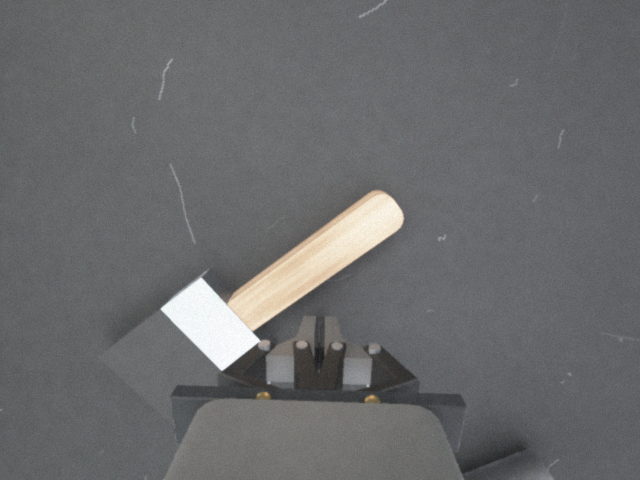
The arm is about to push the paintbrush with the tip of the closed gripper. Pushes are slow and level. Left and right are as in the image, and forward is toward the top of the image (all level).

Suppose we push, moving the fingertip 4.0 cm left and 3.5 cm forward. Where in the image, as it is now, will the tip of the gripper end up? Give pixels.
(234, 260)

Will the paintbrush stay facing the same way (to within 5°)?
No.
